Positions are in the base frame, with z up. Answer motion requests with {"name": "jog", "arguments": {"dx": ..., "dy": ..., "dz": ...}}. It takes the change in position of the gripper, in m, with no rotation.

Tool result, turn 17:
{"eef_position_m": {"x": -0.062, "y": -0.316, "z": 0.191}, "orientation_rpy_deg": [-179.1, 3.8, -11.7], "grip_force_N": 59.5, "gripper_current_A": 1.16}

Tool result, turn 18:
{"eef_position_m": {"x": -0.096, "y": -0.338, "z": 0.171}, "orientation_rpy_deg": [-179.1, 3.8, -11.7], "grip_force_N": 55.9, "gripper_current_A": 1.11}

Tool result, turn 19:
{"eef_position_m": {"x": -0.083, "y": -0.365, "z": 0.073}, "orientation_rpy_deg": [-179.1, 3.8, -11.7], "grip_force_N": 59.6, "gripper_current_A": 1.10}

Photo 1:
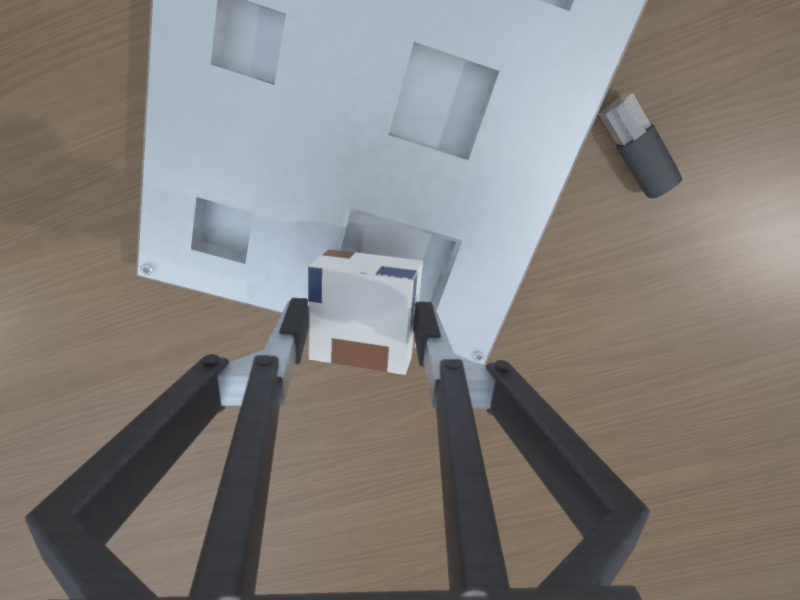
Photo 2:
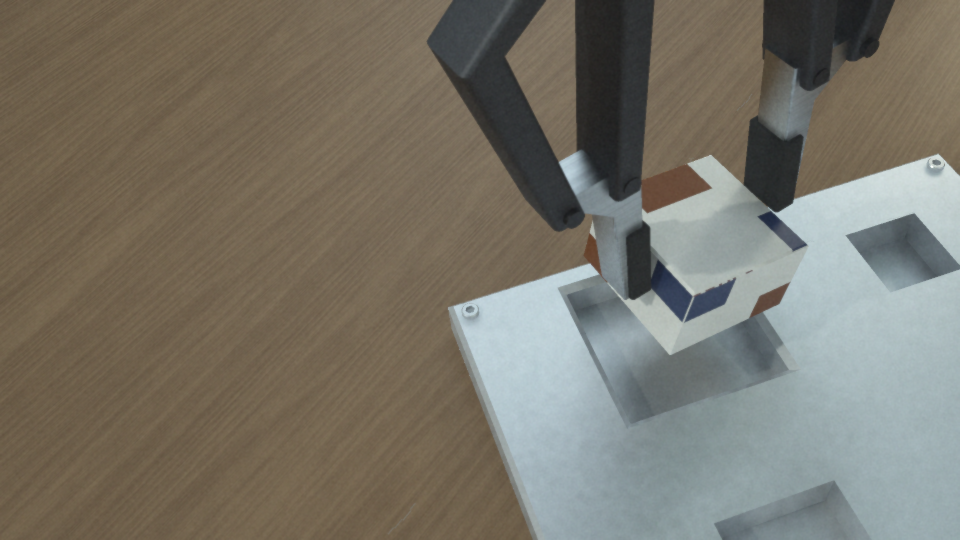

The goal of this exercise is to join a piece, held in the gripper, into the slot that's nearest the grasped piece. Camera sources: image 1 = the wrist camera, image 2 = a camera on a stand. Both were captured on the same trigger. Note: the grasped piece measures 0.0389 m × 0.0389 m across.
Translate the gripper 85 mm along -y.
{"name": "jog", "arguments": {"dx": 0.000, "dy": -0.085, "dz": 0.000}}
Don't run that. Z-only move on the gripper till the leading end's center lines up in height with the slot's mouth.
{"name": "jog", "arguments": {"dx": 0.000, "dy": 0.000, "dz": -0.010}}
